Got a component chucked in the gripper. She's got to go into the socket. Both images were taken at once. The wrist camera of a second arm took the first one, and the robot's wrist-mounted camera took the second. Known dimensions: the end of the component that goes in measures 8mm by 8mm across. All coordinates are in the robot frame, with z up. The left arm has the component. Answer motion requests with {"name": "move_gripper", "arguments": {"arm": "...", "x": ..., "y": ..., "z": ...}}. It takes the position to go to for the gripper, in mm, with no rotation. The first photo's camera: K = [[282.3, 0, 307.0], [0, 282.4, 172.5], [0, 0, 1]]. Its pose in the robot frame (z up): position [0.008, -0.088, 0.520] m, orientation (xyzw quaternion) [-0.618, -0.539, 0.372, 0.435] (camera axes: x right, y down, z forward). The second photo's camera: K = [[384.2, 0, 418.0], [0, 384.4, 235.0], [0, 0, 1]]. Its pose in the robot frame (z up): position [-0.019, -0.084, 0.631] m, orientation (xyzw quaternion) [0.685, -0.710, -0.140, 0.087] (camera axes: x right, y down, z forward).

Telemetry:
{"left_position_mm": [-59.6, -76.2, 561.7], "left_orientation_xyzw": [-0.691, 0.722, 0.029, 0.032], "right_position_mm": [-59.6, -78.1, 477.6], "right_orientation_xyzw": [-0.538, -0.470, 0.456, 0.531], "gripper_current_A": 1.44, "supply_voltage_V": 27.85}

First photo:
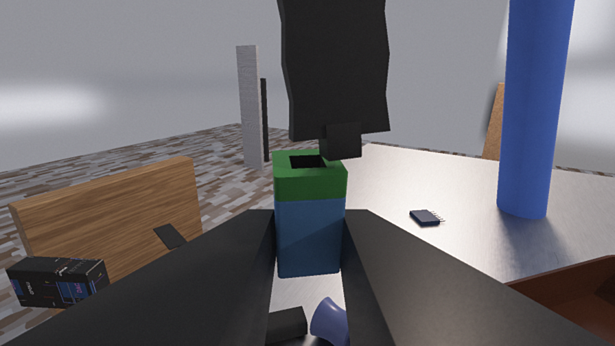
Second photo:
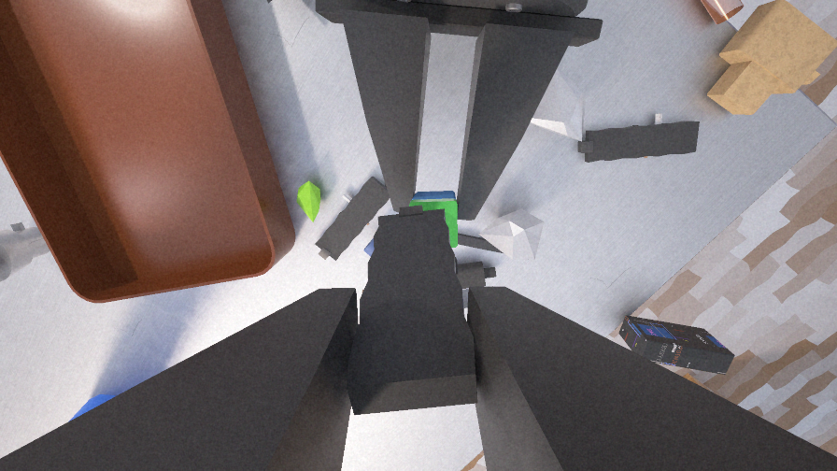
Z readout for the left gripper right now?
561.7 mm

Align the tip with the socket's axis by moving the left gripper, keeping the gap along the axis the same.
{"name": "move_gripper", "arguments": {"arm": "left", "x": -63.5, "y": -83.5, "z": 562.0}}

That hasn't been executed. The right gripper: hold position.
{"name": "move_gripper", "arguments": {"arm": "right", "x": -59.6, "y": -78.1, "z": 477.6}}
